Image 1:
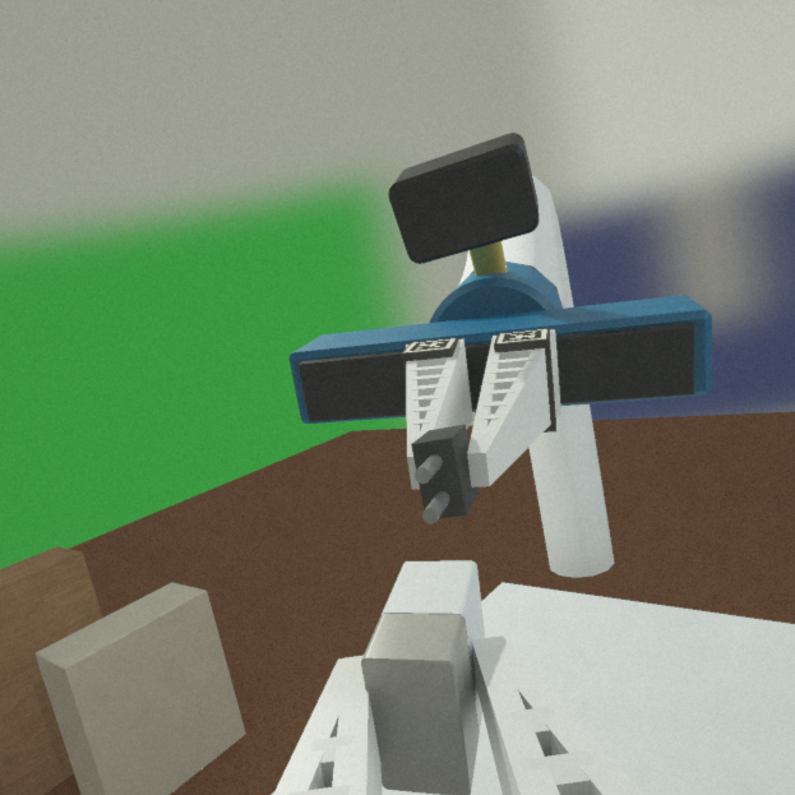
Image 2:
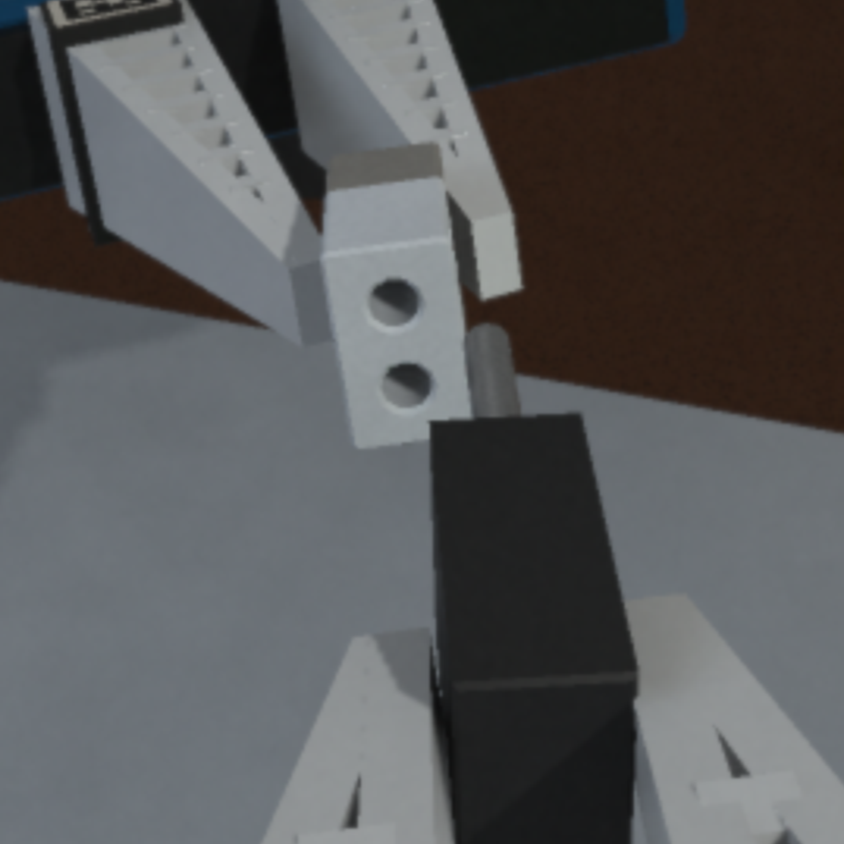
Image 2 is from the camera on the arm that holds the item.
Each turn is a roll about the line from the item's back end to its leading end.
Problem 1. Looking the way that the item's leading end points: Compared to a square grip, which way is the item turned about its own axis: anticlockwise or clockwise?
Clockwise
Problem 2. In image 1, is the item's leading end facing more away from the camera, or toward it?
Toward
